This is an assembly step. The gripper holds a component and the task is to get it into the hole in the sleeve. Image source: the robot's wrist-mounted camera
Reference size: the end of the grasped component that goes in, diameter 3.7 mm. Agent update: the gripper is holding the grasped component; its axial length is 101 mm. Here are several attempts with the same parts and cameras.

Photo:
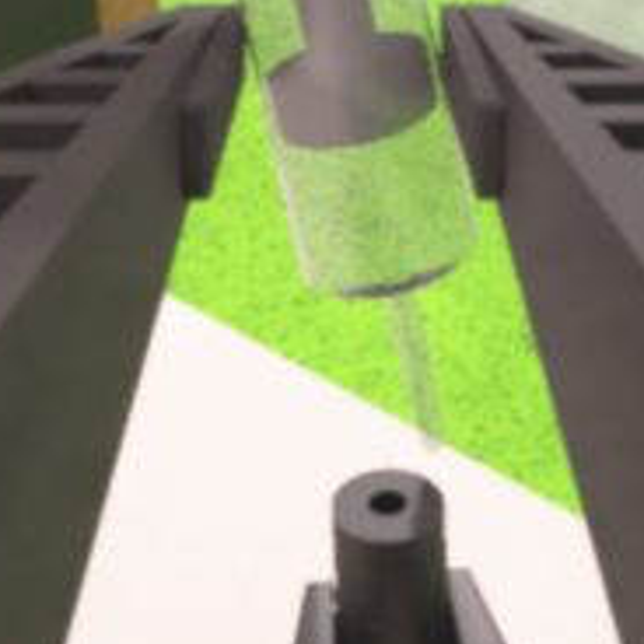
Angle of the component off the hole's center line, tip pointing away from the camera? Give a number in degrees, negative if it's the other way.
4
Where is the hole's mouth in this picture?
(387, 502)

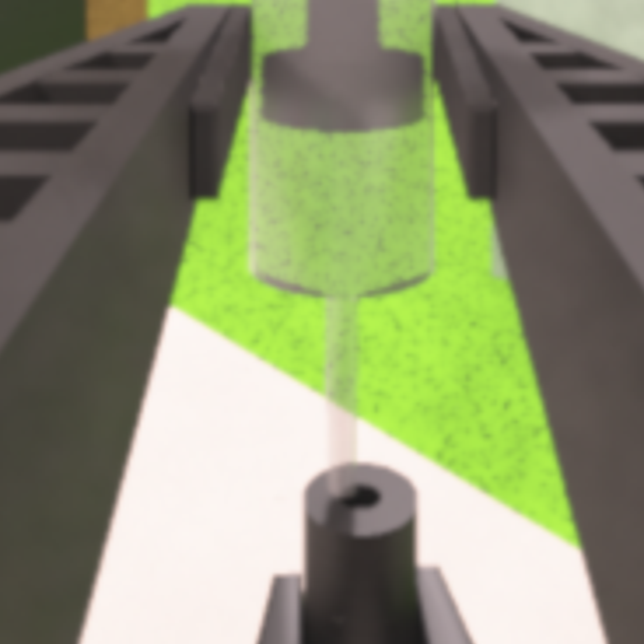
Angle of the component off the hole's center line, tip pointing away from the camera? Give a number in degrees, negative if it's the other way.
-5
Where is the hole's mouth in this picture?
(360, 496)
